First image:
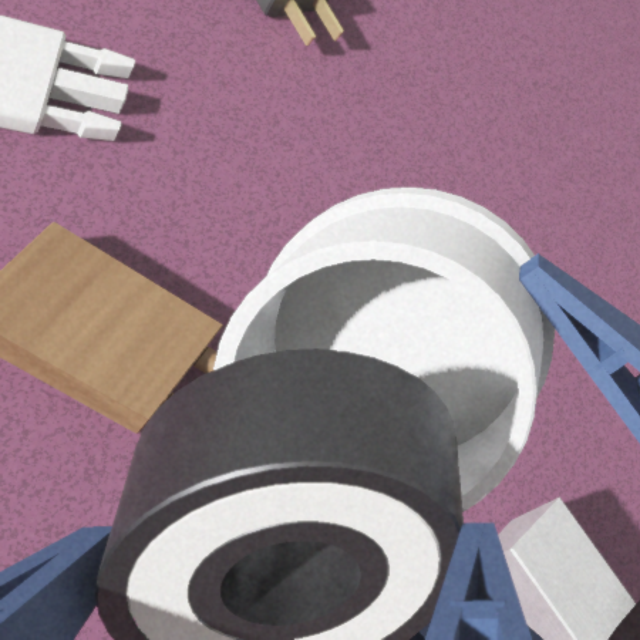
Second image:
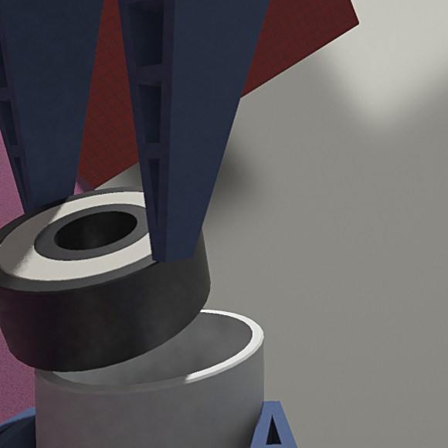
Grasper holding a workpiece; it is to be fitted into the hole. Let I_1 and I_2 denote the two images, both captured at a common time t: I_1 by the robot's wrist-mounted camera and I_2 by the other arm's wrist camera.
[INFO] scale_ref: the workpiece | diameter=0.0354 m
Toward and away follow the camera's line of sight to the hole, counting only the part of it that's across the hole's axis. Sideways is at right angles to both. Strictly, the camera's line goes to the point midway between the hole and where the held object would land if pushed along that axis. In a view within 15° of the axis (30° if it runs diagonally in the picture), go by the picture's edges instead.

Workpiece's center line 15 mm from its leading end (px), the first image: (292, 576)
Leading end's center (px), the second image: (115, 299)
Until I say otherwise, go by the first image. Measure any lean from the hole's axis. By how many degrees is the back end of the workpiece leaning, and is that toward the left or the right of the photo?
19°, toward the right.
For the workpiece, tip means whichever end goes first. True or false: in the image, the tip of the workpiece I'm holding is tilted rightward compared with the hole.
False
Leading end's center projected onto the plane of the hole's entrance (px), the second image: (116, 342)
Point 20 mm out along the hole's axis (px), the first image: (331, 481)
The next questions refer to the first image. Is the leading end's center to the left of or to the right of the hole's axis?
Left
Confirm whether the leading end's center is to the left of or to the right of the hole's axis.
Left
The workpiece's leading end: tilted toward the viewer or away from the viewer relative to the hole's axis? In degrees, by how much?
Toward, 12°
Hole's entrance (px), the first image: (376, 394)
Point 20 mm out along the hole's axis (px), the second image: (156, 239)
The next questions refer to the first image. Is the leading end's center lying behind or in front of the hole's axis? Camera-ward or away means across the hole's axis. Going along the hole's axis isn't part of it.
Behind
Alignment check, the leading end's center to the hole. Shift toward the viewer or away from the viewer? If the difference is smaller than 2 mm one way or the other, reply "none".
Toward
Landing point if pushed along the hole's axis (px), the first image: (324, 427)
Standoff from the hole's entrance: 8 mm
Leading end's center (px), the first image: (303, 462)
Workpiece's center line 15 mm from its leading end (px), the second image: (98, 233)
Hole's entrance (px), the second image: (158, 341)
